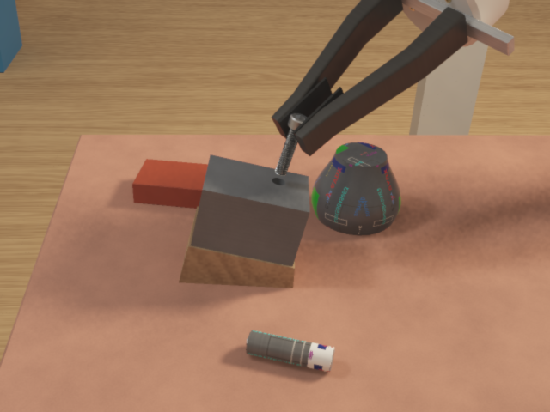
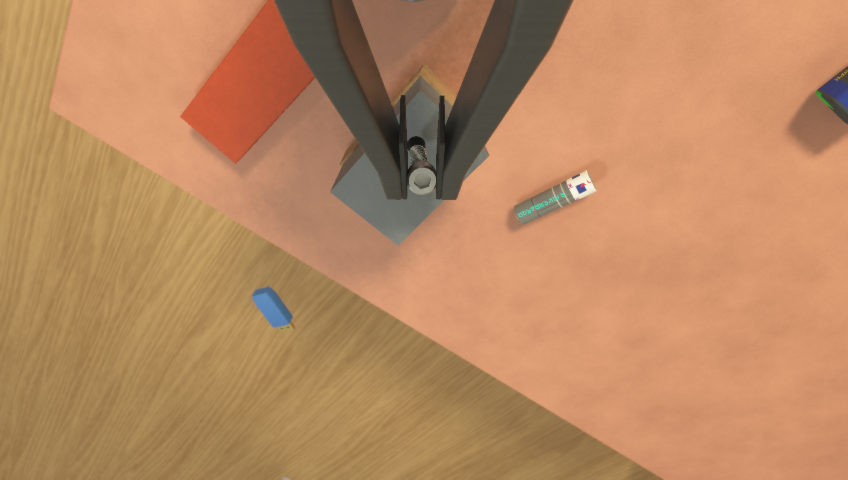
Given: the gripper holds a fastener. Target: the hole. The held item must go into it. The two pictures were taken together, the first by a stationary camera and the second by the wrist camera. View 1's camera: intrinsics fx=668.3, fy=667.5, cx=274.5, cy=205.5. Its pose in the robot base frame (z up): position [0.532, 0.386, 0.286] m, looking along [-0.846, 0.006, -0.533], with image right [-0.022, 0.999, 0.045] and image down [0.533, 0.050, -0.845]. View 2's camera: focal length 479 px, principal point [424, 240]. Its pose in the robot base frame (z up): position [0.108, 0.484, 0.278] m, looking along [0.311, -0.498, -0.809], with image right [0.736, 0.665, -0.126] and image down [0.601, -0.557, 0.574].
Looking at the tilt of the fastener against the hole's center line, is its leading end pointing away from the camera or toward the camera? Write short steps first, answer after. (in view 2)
If it were straight, the fastener would be seen about 17° from end-on
It's seen about 15° from end-on
Its tail end leans 17 - 15 = 2° toward the camera, so its leading end points away from the camera
=> Away
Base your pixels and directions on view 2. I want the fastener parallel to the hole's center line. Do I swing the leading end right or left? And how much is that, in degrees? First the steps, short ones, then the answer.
Leading end at [417, 152]
30 mm back along its center line: [420, 171]
If it were straight, that would be at [416, 174]
The difference has a component of 4.0 px right
At about 2.39 px/mm, that's 4.0 / 2.39 = 1.7 mm
Its tail end leans asin(1.7 / 30) = 3° that way, so its leading end points left
=> 3 degrees right
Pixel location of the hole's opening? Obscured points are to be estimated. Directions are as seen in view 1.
[278, 181]
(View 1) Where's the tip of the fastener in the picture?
[280, 172]
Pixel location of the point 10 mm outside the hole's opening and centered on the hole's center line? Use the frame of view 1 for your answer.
[282, 168]
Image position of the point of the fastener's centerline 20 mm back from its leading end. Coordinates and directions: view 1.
[289, 147]
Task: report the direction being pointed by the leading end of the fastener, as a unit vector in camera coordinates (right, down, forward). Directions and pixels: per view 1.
[-0.29, 0.79, 0.53]
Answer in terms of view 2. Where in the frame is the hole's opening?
[416, 145]
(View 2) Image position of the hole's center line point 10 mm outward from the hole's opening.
[415, 151]
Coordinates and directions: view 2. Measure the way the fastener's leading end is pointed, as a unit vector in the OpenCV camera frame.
[-0.06, -0.43, 0.90]
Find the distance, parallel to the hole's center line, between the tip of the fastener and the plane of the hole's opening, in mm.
7.4 mm
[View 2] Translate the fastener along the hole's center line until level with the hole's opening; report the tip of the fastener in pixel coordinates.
[417, 148]
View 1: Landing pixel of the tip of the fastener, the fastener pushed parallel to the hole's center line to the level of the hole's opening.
[277, 182]
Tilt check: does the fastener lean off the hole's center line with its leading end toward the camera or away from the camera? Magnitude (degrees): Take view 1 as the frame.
1 degree away
